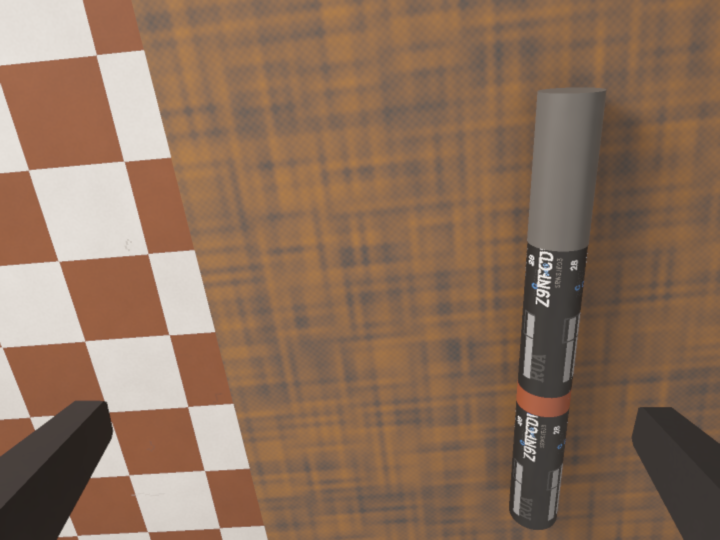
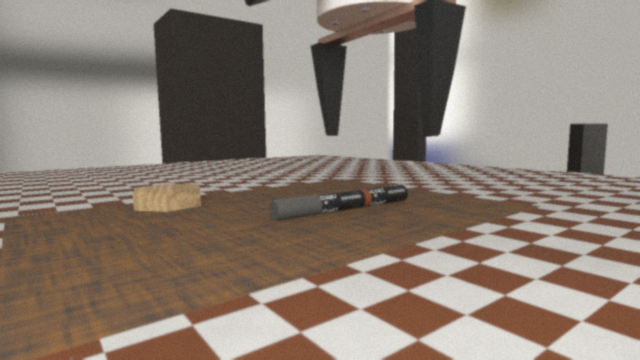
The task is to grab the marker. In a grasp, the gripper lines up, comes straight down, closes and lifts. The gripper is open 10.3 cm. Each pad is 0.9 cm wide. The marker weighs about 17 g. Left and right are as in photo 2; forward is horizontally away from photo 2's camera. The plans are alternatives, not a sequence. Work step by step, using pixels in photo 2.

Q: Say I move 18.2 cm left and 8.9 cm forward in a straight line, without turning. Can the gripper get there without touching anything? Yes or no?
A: Path of the gripper's tip: (373, 136) to (169, 137)
Height above the table: 6.5 cm to 6.5 cm
Nothing is in the way.
Answer: Yes

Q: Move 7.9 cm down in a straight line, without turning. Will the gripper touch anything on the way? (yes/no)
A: Path of the gripper's tip: (373, 136) to (372, 242)
Height above the table: 6.5 cm to -1.4 cm
After 4.9 cm, a finger hits the marker at (330, 193).
Answer: yes

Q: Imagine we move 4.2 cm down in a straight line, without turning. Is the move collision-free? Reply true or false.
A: Path of the gripper's tip: (373, 136) to (373, 193)
Height above the table: 6.5 cm to 2.3 cm
Nothing is in the way.
Answer: true
